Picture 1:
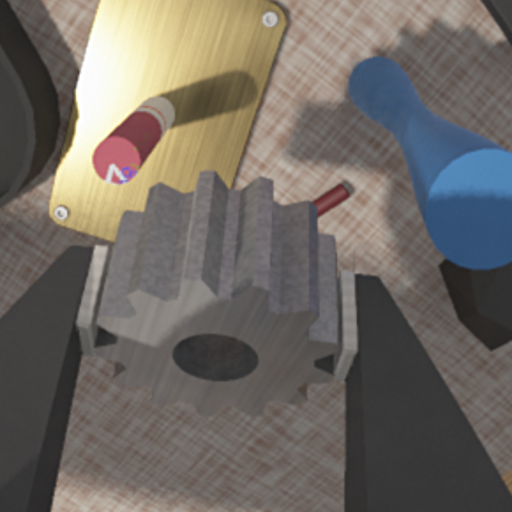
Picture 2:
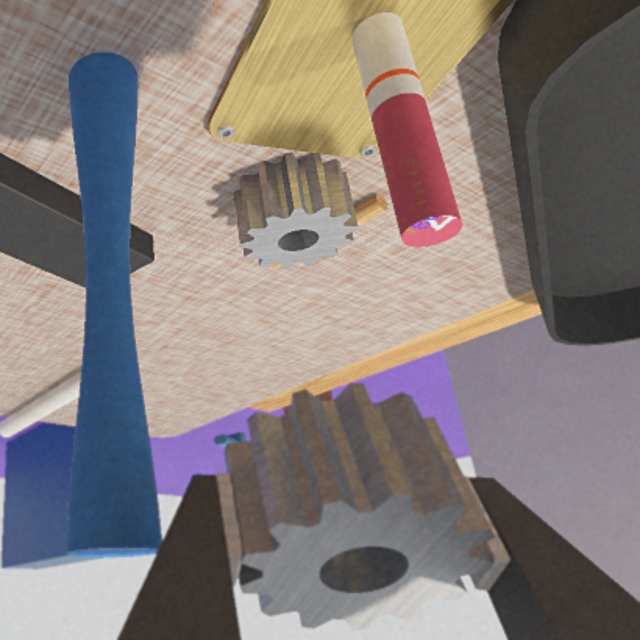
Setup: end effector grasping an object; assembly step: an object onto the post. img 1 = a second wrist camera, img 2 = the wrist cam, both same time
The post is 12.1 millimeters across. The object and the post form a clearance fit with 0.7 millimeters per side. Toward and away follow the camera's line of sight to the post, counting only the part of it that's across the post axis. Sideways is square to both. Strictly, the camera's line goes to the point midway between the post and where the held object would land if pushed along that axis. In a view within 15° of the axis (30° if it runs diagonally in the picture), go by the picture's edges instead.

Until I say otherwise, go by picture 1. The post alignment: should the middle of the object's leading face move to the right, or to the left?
left
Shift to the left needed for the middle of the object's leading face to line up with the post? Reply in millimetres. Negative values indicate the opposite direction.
28.5
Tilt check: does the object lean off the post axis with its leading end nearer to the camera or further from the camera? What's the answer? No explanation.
nearer
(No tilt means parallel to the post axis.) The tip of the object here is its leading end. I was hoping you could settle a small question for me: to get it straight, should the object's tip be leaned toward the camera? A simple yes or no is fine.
No
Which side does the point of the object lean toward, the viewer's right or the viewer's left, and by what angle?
The viewer's left, 11°
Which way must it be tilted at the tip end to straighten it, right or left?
right
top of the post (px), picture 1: [115, 160]
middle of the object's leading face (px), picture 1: [225, 253]
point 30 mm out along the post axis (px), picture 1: [83, 198]
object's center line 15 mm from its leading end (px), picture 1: [218, 322]
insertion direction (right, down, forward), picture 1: [0.09, -0.44, 0.90]
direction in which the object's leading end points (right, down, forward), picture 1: [0.09, -0.79, 0.61]
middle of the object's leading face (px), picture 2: [328, 459]
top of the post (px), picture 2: [431, 232]
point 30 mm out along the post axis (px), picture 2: [466, 361]
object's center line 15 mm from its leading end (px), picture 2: [351, 531]
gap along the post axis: 48.8 mm
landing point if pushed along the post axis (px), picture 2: [291, 233]
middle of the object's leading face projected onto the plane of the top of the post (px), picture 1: [240, 176]
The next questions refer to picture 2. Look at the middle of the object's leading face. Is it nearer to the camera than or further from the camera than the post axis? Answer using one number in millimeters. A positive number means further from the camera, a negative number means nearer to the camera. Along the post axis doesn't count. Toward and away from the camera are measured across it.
-13.6
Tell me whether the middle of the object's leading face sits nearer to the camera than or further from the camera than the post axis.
nearer
